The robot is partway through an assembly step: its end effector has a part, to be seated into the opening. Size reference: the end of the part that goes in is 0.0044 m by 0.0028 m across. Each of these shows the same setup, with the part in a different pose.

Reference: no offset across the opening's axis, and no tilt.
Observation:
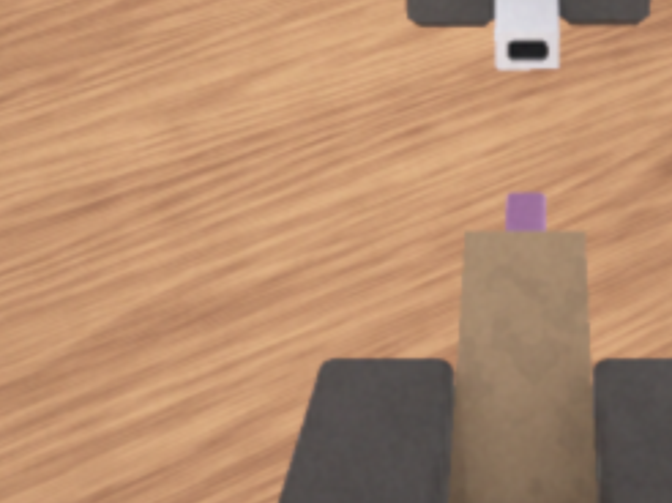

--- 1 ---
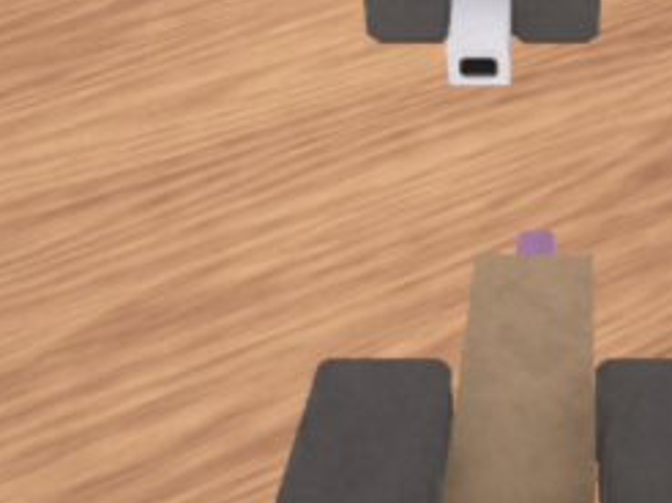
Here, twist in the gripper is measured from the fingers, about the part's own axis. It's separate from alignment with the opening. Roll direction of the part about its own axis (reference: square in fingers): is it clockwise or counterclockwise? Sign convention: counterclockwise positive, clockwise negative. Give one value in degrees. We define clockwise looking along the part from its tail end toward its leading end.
0
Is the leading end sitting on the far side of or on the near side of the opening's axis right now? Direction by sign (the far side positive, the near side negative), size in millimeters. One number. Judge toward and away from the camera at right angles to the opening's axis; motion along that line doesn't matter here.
0
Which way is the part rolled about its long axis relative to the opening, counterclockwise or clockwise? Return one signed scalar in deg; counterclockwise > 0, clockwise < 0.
0
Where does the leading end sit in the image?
x=536, y=240
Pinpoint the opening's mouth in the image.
x=478, y=67
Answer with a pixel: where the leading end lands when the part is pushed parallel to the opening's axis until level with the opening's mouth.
x=539, y=68

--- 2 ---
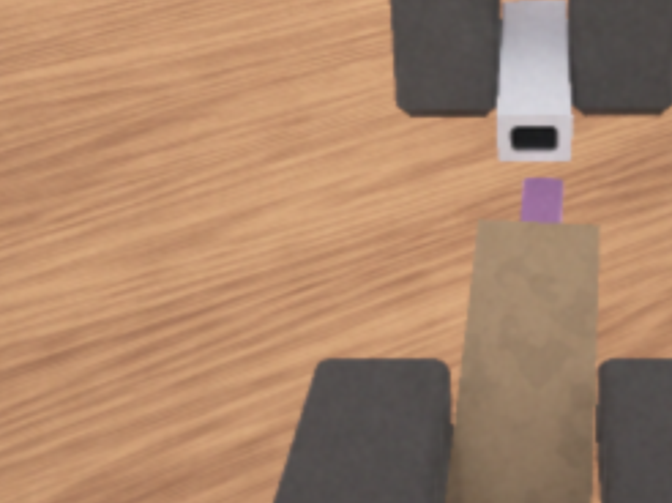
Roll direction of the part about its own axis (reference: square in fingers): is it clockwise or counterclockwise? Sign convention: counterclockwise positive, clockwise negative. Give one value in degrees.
1
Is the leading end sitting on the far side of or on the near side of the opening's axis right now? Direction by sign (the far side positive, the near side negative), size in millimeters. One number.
4
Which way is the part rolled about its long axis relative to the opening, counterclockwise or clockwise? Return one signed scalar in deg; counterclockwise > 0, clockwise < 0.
0
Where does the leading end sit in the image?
x=543, y=184
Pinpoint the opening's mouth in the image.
x=534, y=138
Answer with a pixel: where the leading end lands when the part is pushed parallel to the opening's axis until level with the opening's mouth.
x=543, y=165

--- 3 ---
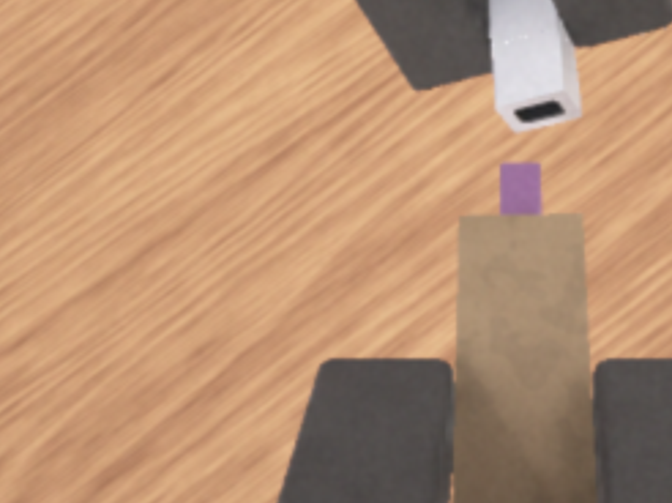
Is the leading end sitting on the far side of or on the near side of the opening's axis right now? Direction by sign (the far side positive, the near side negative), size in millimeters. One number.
0
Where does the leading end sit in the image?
x=520, y=167
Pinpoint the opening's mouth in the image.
x=539, y=112
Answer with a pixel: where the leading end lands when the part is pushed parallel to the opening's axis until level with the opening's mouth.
x=516, y=114

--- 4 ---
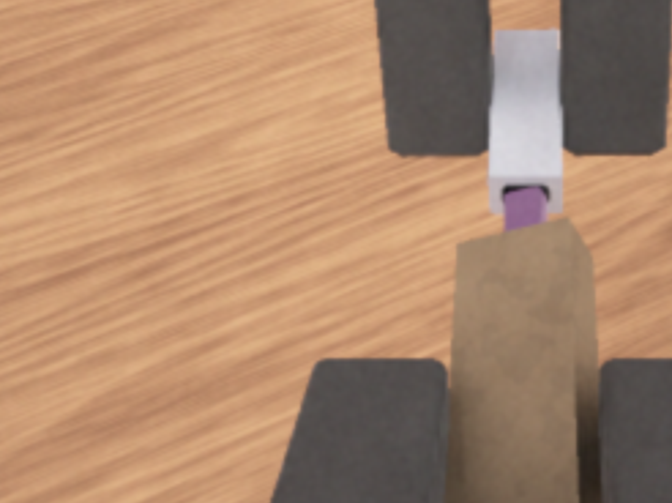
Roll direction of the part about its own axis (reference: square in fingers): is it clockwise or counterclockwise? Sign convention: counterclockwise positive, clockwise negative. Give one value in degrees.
21
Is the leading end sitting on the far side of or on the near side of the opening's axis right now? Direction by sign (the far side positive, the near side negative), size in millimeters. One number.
0
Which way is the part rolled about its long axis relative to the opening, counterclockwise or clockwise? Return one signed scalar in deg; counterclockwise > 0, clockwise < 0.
21
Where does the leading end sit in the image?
x=525, y=196
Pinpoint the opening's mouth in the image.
x=525, y=195
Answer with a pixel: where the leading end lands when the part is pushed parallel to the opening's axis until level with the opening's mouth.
x=525, y=195

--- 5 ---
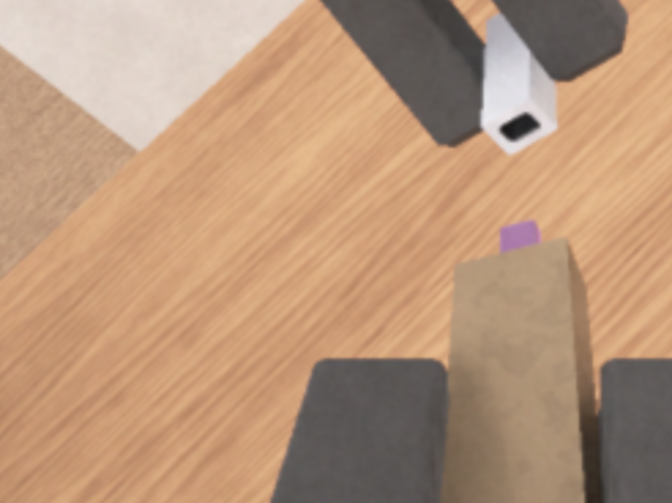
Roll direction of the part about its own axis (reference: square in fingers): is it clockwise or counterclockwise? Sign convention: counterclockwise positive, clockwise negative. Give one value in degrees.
17
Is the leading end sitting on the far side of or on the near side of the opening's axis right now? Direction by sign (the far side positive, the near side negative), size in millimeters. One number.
-5
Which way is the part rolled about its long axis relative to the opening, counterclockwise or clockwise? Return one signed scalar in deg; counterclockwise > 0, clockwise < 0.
-19
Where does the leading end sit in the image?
x=520, y=231
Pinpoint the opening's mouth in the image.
x=519, y=127
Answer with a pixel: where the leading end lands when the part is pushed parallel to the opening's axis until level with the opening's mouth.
x=520, y=97

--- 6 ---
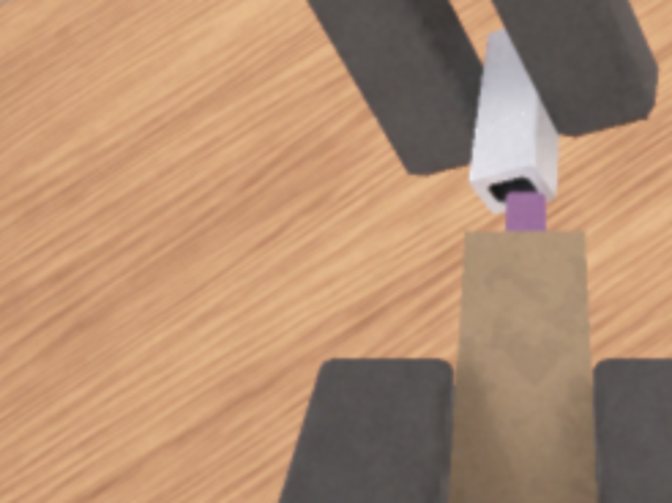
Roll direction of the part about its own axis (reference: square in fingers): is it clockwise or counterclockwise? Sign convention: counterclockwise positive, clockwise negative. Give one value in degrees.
0
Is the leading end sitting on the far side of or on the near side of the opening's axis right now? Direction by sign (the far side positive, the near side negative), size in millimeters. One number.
-1
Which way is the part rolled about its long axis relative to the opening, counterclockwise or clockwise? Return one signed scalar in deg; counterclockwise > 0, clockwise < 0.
-24
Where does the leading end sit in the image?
x=526, y=200
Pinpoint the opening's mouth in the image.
x=512, y=190
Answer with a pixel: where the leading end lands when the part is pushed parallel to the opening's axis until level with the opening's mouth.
x=527, y=187

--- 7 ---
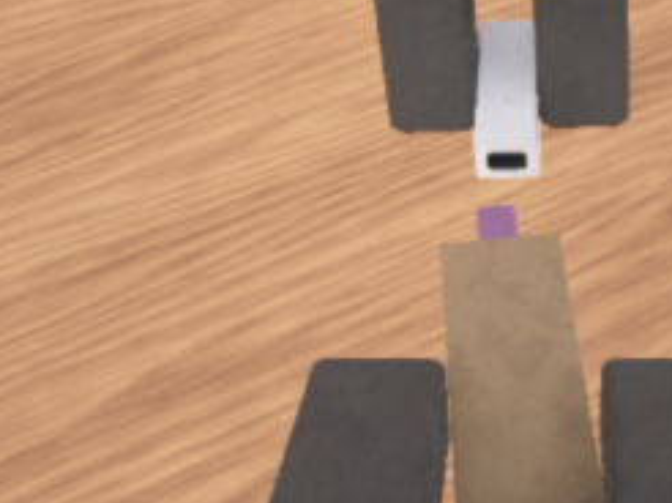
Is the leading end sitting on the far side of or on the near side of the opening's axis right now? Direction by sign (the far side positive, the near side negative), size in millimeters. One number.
-10
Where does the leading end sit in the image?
x=495, y=213
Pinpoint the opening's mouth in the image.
x=506, y=161
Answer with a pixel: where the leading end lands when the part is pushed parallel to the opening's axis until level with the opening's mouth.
x=499, y=107
